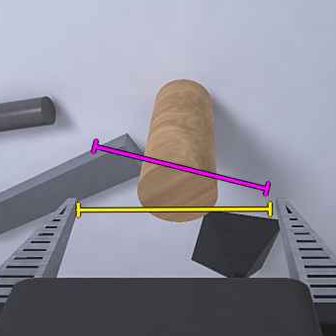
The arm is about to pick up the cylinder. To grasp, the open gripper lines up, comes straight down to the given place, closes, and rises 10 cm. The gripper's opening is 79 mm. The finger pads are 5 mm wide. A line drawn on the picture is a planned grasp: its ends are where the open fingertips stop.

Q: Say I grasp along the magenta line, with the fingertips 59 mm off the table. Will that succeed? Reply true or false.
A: true
